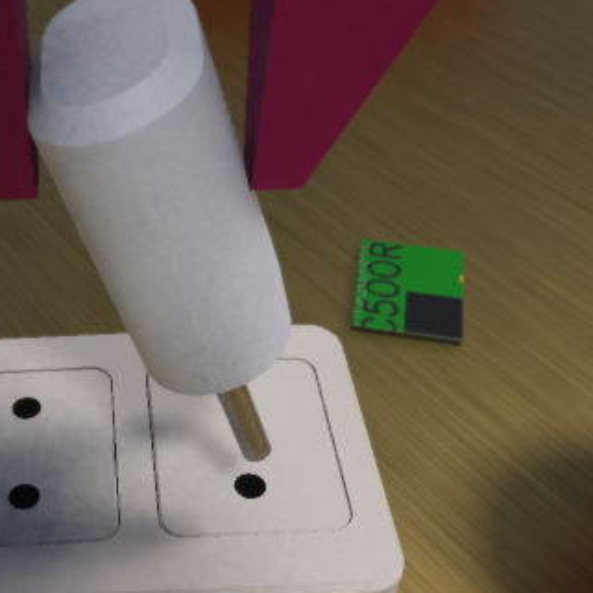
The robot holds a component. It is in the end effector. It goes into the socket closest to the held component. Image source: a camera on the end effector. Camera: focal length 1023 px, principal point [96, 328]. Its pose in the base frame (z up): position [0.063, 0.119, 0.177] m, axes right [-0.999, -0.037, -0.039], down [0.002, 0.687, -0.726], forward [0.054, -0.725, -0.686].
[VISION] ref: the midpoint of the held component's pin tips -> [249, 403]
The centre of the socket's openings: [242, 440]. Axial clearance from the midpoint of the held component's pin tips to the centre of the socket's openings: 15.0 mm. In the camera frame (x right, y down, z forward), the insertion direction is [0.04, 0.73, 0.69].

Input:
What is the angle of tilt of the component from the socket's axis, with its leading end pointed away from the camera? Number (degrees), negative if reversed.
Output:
+4
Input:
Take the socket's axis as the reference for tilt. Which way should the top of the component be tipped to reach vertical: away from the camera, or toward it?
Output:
away
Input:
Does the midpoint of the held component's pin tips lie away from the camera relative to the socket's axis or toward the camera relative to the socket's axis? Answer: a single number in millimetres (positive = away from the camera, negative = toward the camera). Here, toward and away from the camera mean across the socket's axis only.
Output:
-5.5
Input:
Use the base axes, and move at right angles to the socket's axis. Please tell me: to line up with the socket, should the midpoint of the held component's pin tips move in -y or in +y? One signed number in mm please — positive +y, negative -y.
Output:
-5.5
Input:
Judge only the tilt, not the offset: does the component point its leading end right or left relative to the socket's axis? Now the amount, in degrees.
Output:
Right, 18°
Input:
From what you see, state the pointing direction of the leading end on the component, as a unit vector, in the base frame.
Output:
[-0.31, -0.02, -0.95]
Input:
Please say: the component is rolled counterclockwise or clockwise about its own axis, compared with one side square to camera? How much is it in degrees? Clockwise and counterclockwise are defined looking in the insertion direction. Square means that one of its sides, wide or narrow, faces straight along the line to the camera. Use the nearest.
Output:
Clockwise, 9°
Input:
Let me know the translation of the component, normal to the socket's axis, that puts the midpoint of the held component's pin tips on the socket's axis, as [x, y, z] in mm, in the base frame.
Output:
[-0.2, -5.5, 0.0]
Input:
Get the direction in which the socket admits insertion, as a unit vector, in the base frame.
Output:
[0.00, 0.00, -1.00]
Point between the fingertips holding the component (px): [142, 182]
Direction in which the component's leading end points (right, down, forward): [0.35, 0.68, 0.65]
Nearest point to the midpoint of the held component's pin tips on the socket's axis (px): [247, 377]
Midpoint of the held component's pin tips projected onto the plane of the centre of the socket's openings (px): [243, 466]
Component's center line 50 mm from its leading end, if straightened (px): [276, 117]
